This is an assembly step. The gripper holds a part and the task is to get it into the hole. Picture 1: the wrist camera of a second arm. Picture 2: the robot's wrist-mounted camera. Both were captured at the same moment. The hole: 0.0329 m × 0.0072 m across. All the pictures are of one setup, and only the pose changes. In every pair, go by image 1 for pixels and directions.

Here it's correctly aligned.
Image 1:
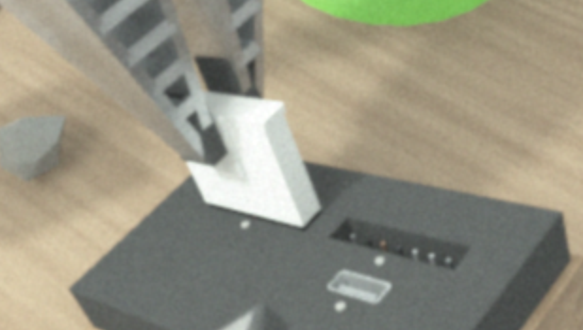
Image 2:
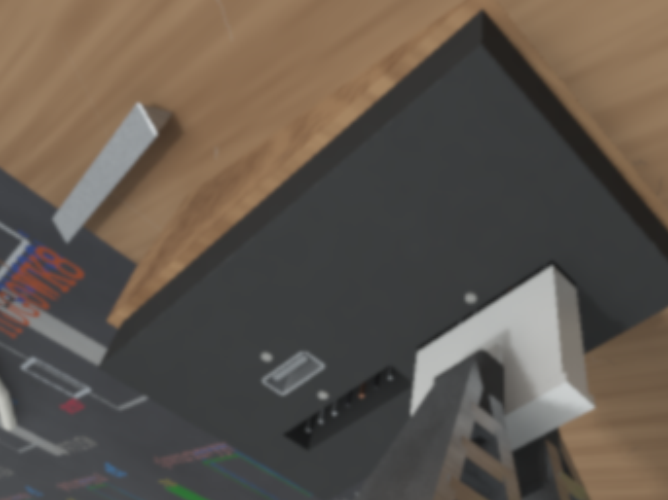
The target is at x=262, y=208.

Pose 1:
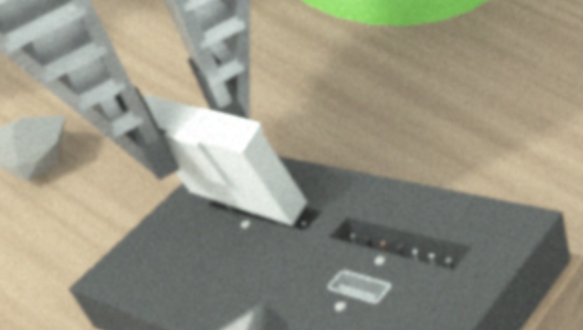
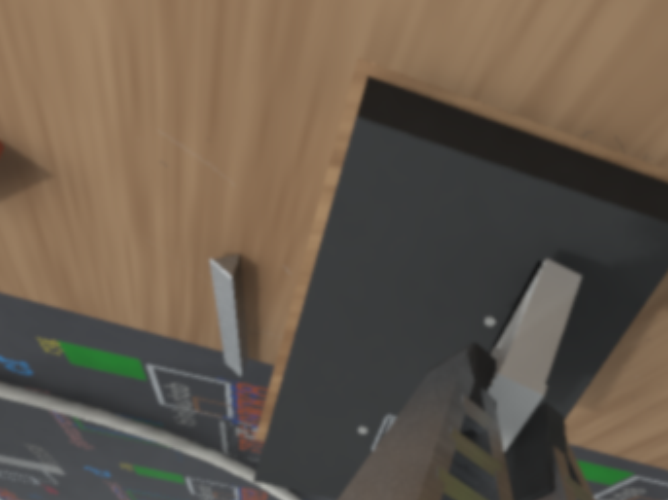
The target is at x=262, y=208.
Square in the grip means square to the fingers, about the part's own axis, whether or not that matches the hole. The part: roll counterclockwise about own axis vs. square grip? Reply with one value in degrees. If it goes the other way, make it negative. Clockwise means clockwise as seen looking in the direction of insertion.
+30

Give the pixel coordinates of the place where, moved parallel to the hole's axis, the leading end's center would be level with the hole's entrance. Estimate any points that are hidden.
x=250, y=205

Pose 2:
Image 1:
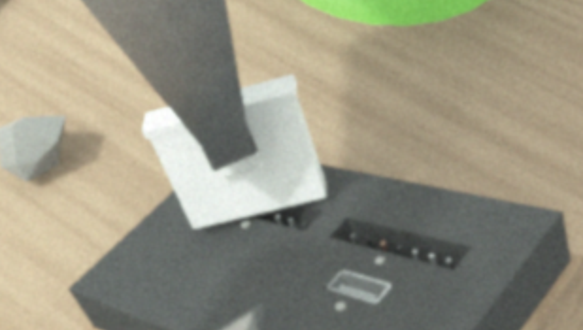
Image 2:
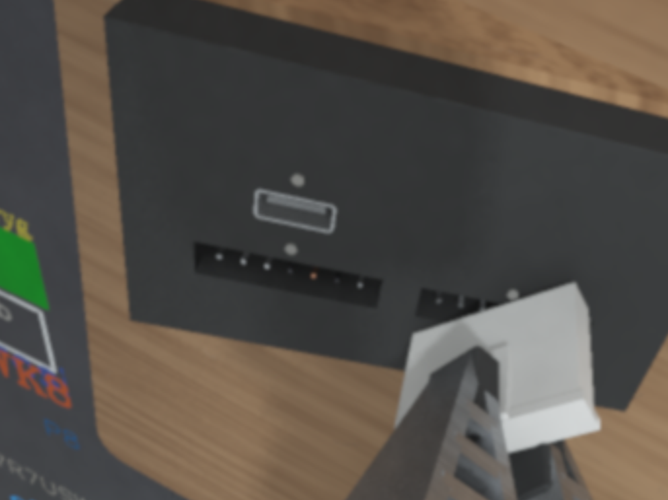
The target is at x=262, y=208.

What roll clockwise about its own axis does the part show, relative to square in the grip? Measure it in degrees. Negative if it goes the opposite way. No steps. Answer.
+15

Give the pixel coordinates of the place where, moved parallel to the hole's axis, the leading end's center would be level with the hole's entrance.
x=262, y=213

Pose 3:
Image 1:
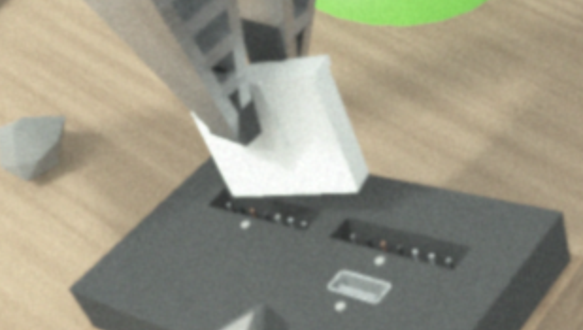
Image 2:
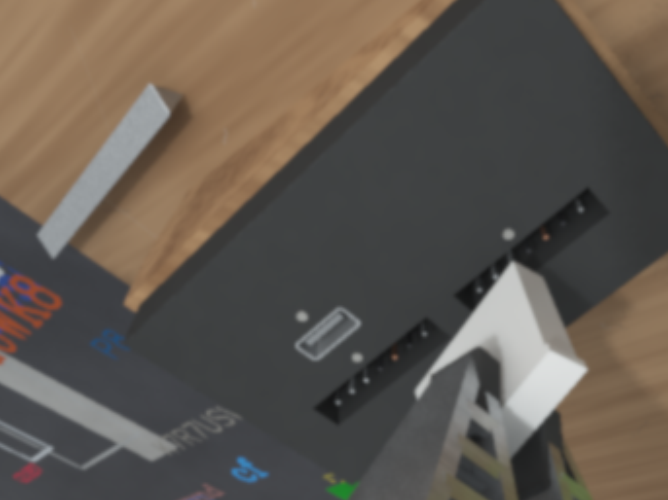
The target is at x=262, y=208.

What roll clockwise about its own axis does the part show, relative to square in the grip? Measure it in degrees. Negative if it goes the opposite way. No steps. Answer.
-14

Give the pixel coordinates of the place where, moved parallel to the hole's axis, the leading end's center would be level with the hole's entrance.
x=312, y=218

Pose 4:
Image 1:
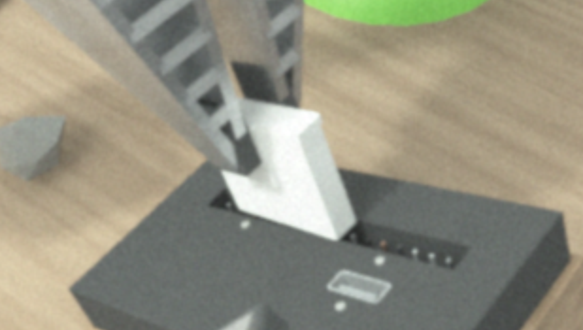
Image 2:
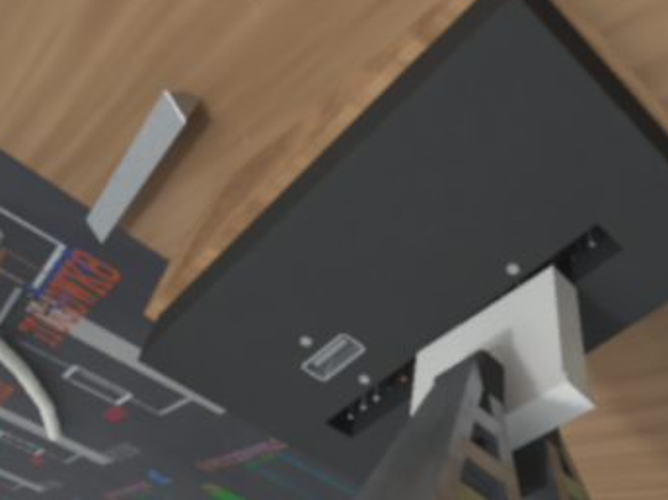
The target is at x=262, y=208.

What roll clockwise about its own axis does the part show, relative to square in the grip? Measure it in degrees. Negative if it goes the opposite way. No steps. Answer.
0

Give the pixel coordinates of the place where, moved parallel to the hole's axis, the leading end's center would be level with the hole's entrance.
x=296, y=216

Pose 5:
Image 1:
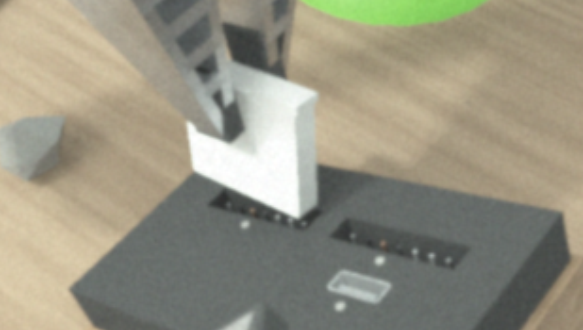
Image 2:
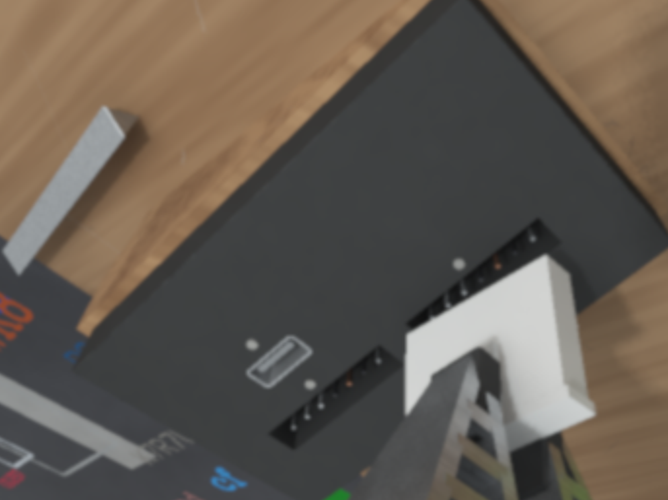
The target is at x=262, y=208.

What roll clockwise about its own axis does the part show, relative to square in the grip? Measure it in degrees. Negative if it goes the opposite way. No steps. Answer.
+1

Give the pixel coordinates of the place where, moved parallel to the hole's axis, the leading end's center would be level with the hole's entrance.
x=263, y=208
